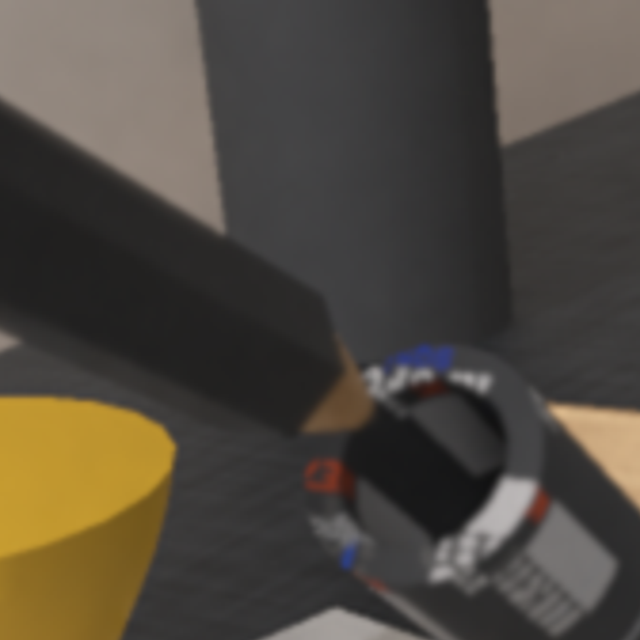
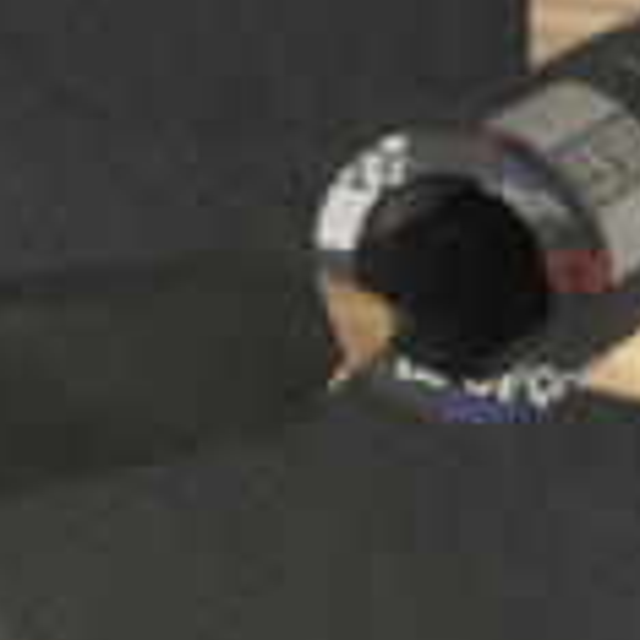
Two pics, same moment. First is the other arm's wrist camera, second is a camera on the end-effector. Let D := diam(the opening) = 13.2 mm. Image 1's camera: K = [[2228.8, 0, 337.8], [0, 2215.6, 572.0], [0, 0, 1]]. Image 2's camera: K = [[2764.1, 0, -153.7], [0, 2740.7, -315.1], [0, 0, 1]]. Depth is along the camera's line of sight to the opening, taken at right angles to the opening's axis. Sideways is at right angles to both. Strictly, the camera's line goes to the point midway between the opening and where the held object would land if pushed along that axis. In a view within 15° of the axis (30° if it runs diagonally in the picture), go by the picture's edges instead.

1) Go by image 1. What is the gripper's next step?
Swing the gripped pencil's back end 7° toward the top of the picture and 9° away from the viewer, pivoting on its leading end. Then push it straight in.
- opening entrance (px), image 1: (421, 462)
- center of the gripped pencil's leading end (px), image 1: (374, 417)
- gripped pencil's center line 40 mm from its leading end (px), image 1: (55, 250)
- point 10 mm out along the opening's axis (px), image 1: (360, 406)
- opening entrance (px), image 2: (450, 278)
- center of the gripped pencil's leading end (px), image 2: (399, 315)
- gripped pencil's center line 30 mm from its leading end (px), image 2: (113, 365)
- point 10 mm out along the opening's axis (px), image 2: (378, 323)
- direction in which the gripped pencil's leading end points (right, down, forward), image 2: [0.64, 0.09, 0.76]
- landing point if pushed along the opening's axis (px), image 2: (453, 282)
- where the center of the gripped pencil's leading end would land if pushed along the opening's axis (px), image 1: (420, 459)
